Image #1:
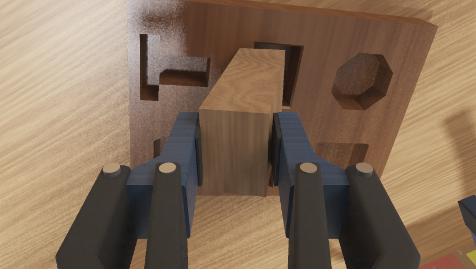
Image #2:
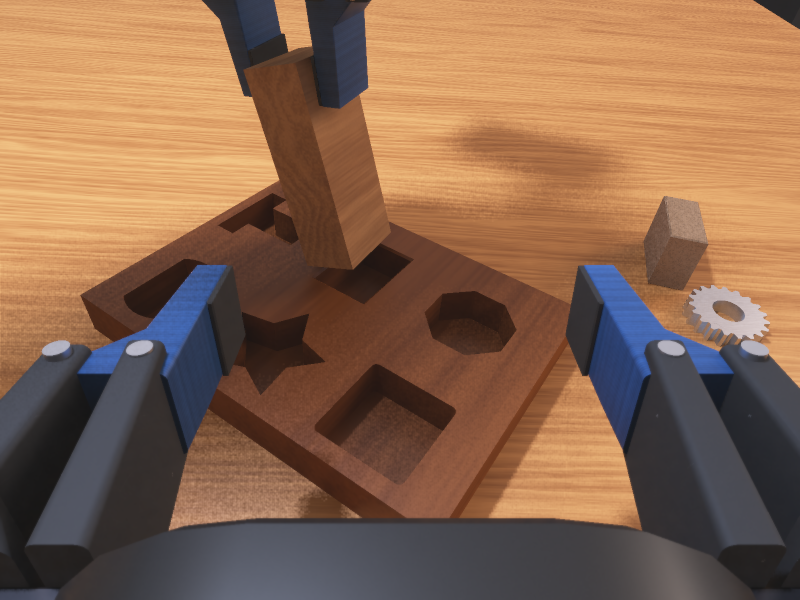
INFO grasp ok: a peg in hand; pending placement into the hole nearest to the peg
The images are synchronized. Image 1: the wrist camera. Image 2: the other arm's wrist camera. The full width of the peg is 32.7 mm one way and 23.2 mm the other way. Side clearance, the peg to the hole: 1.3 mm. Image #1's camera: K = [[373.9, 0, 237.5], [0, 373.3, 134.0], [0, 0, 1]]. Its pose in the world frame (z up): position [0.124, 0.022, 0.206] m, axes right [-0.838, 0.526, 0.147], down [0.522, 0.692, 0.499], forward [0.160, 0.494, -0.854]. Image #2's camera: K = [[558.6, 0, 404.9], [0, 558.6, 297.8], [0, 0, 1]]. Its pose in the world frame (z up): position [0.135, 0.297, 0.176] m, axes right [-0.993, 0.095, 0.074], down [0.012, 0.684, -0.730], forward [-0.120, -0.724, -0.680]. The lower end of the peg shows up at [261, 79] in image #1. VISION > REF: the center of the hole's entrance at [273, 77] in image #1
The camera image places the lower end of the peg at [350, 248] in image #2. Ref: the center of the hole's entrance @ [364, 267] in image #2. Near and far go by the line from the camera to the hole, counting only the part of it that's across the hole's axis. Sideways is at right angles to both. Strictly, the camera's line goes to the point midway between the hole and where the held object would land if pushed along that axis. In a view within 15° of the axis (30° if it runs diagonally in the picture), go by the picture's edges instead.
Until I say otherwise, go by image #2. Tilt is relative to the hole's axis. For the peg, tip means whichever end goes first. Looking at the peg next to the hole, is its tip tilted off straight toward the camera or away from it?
Its tip is tilted off toward the camera.
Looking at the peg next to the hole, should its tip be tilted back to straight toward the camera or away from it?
Its tip should be tilted back away from the camera.
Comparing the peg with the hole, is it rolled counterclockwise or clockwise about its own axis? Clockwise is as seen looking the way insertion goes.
counterclockwise
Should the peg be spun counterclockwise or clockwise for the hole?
Clockwise
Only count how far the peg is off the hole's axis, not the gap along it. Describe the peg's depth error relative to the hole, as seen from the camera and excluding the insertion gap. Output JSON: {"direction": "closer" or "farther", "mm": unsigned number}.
{"direction": "farther", "mm": 5}
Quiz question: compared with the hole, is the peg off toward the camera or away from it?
Away from it
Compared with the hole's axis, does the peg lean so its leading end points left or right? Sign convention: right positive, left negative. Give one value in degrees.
15
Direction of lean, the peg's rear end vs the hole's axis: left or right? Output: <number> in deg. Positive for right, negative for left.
-15
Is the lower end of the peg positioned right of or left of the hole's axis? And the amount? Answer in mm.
6 mm left
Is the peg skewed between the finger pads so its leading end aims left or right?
right
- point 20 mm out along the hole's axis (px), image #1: [282, 91]
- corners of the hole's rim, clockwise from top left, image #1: [254, 43], [302, 47], [289, 107], [245, 105]
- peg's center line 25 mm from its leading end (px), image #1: [255, 97]
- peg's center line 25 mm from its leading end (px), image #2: [335, 194]
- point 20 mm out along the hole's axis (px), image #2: [365, 230]
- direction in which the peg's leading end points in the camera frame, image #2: [0.19, 0.83, 0.52]
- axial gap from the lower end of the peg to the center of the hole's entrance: 6 mm
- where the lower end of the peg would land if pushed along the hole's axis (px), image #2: [350, 259]
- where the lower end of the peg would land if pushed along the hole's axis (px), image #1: [259, 75]
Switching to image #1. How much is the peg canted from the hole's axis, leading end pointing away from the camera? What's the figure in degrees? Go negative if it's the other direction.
12
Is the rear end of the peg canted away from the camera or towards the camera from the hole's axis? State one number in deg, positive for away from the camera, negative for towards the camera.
-12
